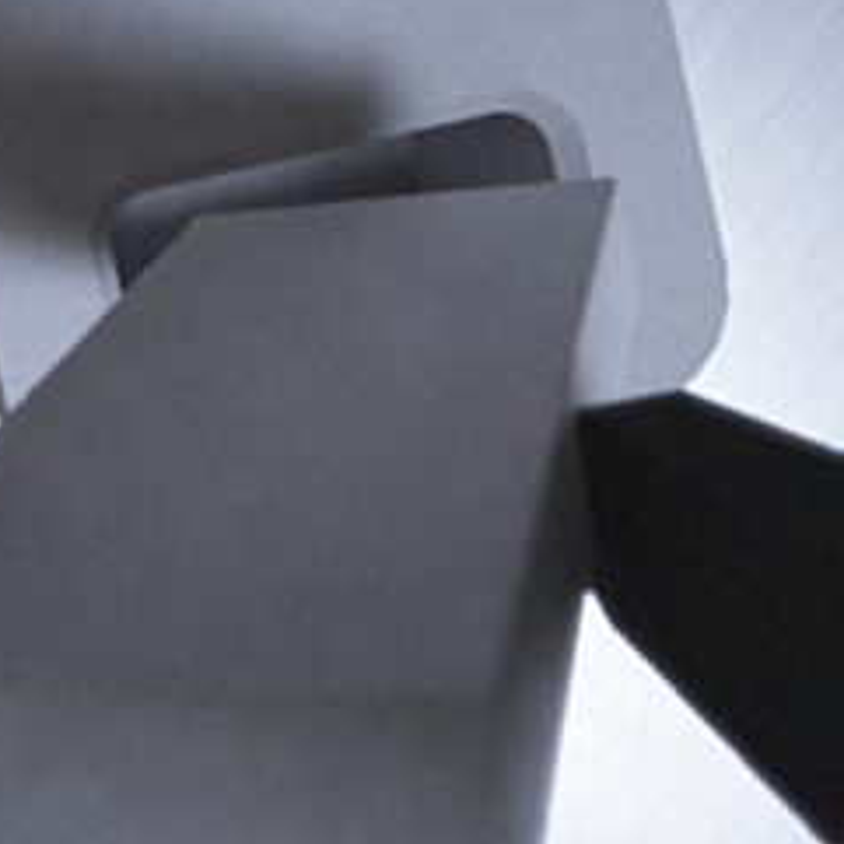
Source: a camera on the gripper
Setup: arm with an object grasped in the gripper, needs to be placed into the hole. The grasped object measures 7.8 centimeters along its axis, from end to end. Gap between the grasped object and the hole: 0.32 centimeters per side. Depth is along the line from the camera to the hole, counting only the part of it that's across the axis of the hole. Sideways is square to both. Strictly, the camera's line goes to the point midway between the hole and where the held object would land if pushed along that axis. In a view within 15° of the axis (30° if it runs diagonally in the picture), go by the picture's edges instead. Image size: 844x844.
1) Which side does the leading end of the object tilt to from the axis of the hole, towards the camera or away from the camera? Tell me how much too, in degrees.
23 degrees away
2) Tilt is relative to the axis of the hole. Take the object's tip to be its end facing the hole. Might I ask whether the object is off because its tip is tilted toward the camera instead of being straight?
No
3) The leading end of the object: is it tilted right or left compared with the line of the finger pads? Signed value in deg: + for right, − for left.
28
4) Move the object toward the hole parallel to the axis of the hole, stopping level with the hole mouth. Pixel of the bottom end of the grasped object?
(342, 228)
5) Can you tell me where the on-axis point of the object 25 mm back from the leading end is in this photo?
(345, 363)
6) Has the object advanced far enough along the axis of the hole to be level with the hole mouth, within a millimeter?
no
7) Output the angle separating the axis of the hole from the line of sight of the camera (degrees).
20
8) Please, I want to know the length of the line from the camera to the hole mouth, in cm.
16.6 cm
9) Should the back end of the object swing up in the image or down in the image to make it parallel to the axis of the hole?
up
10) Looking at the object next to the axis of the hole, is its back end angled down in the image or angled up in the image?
down
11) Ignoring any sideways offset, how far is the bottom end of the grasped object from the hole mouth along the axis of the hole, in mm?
13.5 mm
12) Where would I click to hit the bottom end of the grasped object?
(406, 254)
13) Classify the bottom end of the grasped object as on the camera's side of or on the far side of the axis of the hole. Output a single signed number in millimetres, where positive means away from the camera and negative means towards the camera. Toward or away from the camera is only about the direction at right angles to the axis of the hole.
-1.0
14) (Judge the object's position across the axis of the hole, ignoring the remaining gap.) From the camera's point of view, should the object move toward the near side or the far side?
Toward the far side.
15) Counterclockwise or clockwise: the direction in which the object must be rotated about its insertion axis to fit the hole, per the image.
counterclockwise
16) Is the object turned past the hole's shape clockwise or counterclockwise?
clockwise
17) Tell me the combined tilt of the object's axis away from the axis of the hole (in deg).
28
